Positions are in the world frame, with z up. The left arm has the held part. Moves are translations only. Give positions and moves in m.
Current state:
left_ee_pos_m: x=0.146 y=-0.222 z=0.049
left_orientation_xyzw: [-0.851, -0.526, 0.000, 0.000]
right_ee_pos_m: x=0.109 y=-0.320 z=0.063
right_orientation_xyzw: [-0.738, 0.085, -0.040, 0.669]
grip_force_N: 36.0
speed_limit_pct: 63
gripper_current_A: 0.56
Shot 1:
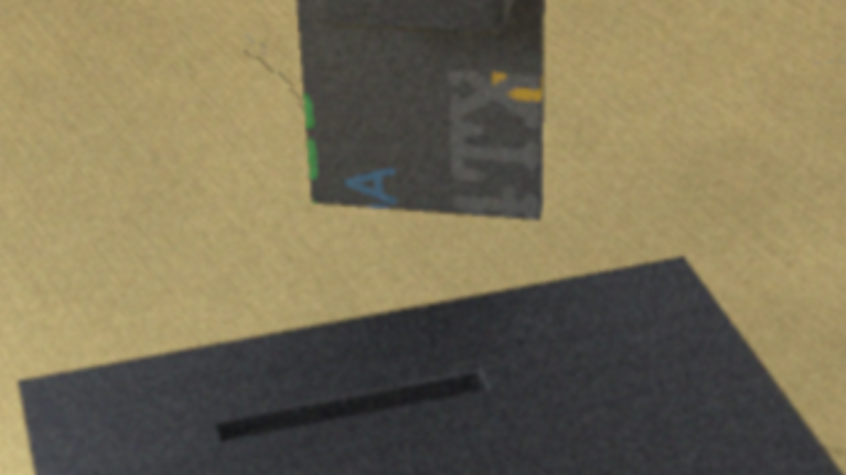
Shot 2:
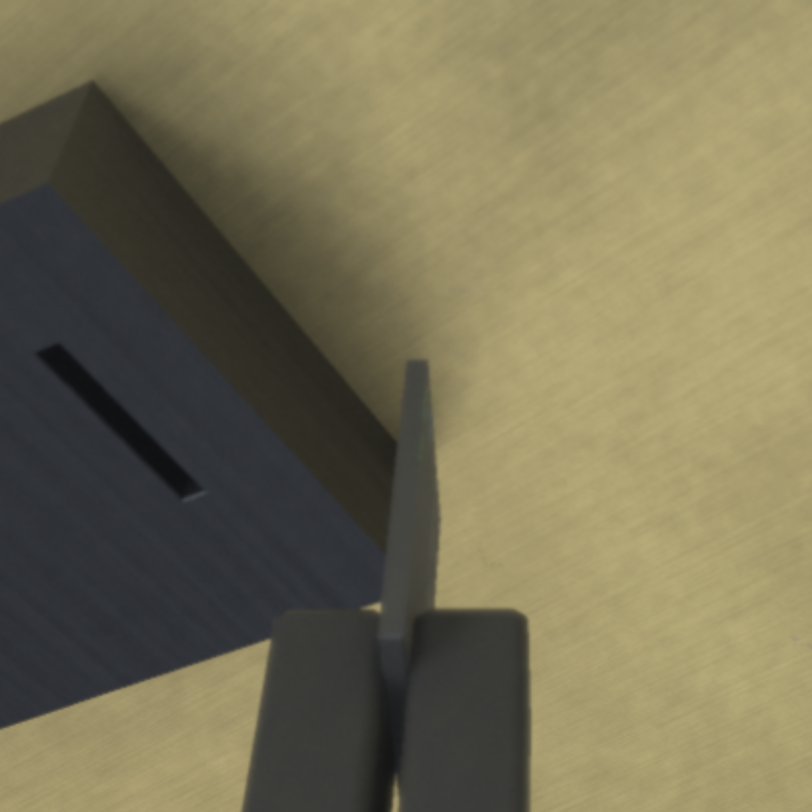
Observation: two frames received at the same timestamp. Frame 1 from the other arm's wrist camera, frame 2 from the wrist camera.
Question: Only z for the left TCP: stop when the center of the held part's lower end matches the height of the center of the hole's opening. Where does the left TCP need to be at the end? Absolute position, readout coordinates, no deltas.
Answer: x=0.146 y=-0.222 z=0.047
